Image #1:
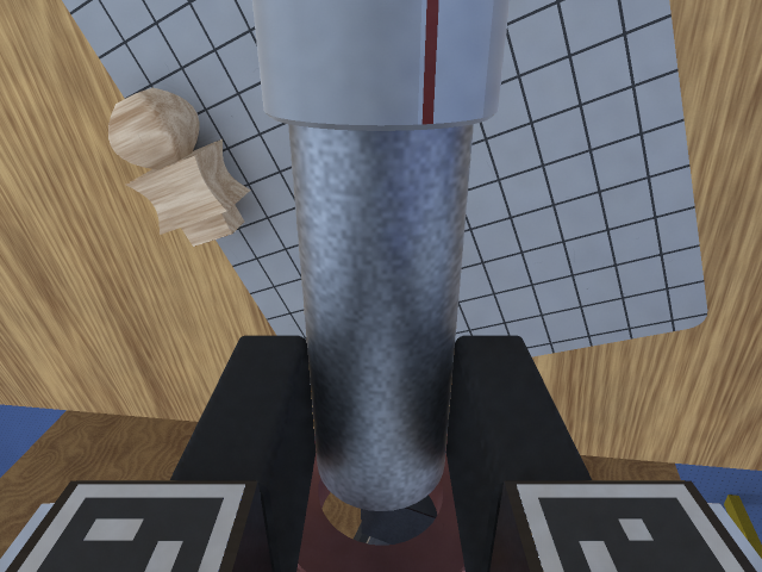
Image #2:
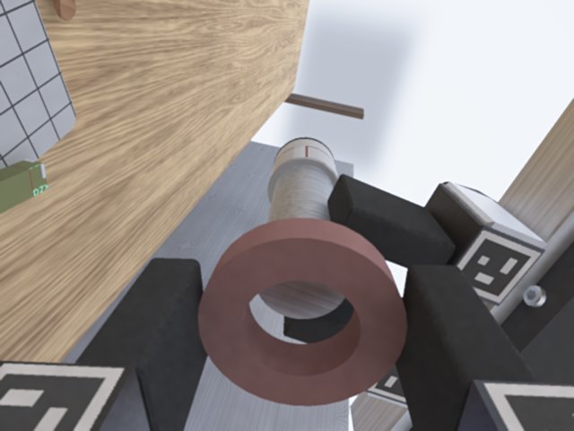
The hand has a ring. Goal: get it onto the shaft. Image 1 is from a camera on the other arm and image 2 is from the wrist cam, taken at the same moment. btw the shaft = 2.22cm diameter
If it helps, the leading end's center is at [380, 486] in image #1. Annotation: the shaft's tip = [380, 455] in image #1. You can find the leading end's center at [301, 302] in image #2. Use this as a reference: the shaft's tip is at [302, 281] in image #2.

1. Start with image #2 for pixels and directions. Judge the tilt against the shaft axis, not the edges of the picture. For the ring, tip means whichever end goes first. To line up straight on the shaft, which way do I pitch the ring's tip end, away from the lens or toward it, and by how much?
Toward the lens, 2°
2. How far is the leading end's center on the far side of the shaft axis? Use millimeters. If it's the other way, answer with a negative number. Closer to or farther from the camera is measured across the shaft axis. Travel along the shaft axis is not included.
0
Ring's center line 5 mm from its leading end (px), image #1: [379, 504]
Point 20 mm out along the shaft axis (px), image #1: [380, 530]
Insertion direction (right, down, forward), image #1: [0.00, -0.89, -0.46]
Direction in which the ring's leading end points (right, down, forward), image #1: [0.03, -0.88, -0.48]
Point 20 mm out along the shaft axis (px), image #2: [300, 345]
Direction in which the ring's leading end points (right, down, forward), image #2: [0.06, -0.38, 0.92]
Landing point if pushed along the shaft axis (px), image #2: [302, 281]
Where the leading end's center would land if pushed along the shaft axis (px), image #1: [380, 455]
